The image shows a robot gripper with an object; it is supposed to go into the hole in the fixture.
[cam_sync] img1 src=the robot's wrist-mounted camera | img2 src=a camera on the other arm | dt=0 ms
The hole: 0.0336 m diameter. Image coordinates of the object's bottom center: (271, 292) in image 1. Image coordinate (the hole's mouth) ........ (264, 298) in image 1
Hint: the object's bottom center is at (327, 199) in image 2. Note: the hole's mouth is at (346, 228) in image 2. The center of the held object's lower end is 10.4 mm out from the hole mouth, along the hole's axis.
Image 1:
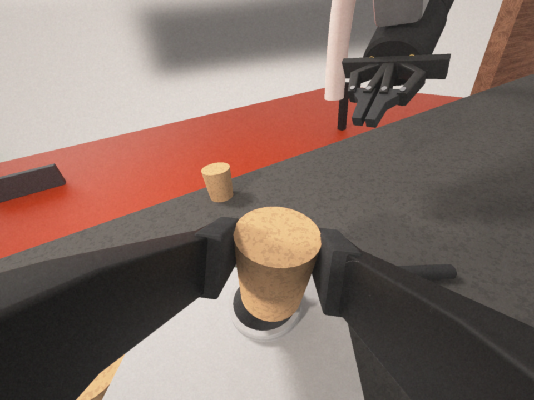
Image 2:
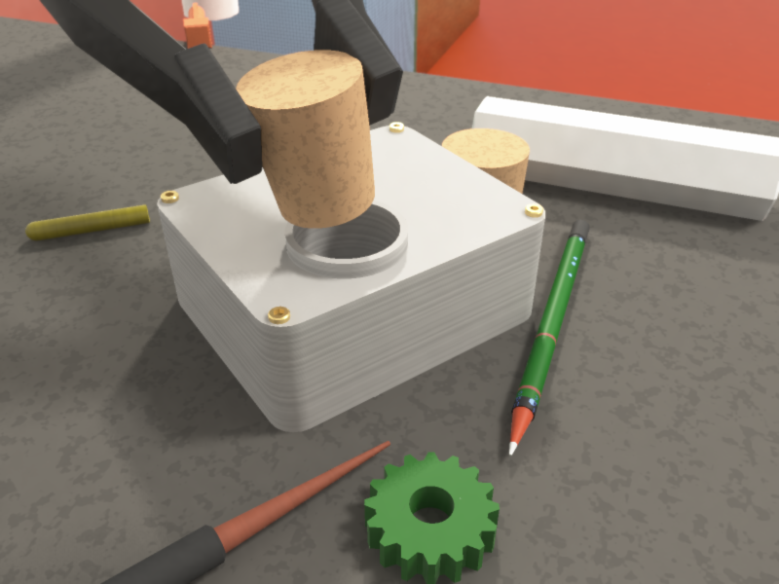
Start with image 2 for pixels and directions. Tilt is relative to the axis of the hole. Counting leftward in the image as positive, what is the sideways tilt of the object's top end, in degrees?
8°

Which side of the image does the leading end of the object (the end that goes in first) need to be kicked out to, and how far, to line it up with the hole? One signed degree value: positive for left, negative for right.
8°

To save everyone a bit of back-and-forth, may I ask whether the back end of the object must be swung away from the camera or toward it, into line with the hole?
Away

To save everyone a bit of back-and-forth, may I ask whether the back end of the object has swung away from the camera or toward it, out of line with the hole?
Toward

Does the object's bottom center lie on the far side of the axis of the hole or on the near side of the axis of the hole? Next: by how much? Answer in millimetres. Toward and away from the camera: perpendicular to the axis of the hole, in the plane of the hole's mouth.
1 mm to the far side

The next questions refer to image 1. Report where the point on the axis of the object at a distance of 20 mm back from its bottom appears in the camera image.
(273, 265)

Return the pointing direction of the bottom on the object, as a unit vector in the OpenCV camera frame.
[-0.05, 0.81, 0.58]

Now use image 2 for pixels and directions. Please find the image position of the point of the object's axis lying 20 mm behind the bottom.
(313, 141)

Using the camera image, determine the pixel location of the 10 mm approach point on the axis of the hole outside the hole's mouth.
(345, 200)

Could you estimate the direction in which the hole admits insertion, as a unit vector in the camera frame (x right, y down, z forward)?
[0.00, 0.80, 0.61]

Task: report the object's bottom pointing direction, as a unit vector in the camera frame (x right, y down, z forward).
[0.14, 0.74, 0.65]

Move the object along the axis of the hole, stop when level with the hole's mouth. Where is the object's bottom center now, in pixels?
(329, 228)

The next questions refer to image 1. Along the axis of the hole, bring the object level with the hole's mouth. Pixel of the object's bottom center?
(272, 304)

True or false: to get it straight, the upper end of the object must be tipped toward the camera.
False

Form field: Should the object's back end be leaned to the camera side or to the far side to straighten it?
The back end should be leaned 3° to the far side.

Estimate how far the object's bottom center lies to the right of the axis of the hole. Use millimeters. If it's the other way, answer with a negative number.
4
